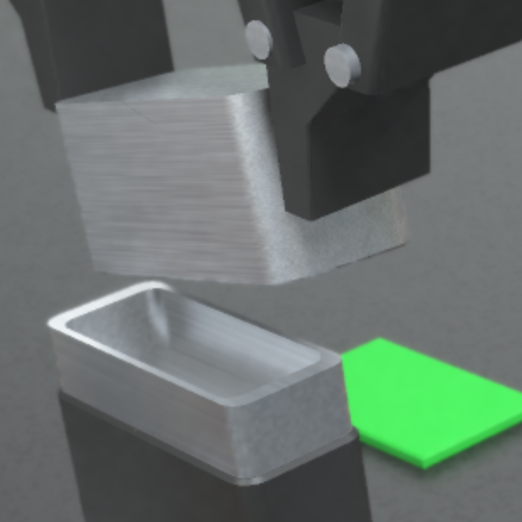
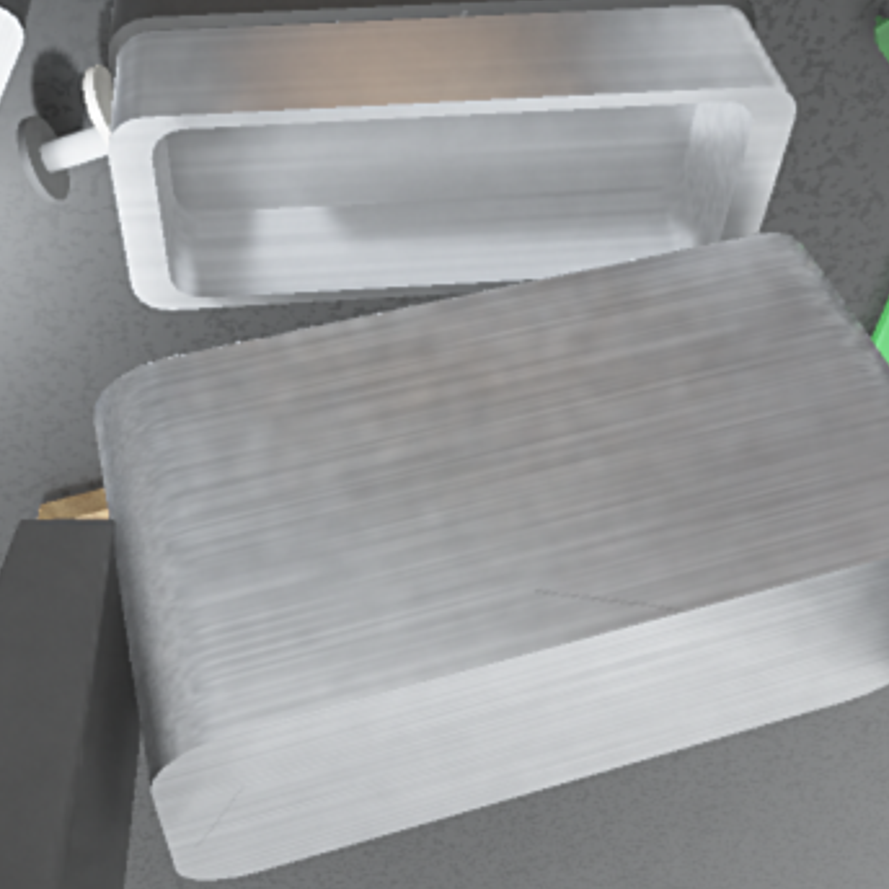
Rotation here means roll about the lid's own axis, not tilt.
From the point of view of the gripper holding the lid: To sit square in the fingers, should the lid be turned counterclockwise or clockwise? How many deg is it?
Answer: 0°
